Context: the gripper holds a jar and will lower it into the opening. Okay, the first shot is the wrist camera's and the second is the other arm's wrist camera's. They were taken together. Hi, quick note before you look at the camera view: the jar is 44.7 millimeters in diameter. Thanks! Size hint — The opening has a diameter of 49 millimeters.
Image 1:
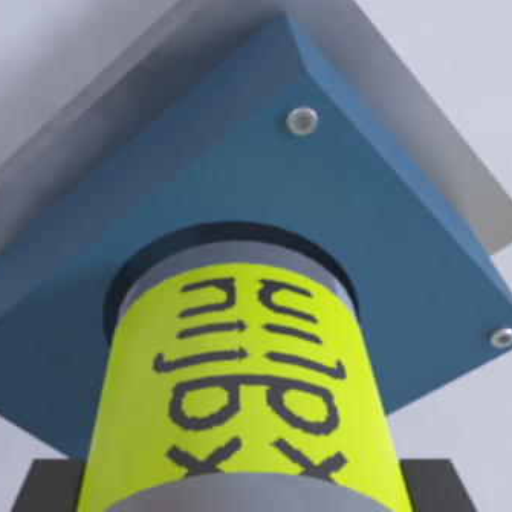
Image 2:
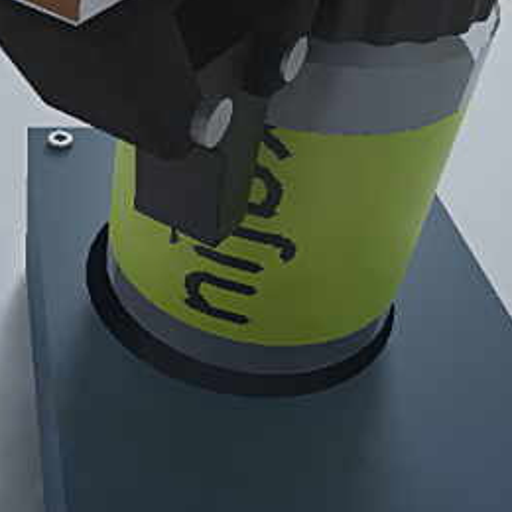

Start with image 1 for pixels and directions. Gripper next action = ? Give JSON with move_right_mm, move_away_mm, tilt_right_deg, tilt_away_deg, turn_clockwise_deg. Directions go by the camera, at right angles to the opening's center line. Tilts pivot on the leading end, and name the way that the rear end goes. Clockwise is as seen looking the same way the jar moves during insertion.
{"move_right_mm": -1.0, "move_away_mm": -0.6, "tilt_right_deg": 0, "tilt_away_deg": 0, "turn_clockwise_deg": 0}
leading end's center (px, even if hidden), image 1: [236, 328]
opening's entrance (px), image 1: [230, 325]
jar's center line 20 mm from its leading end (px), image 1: [239, 423]
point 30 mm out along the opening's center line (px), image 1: [234, 483]
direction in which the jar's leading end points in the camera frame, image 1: [0.00, -0.46, 0.89]
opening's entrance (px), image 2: [240, 278]
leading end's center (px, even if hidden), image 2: [246, 276]
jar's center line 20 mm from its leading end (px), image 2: [270, 174]
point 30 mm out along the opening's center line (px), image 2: [277, 117]
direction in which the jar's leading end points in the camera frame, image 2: [-0.10, 0.74, 0.67]
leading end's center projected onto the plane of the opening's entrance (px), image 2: [246, 277]
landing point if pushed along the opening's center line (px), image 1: [236, 327]
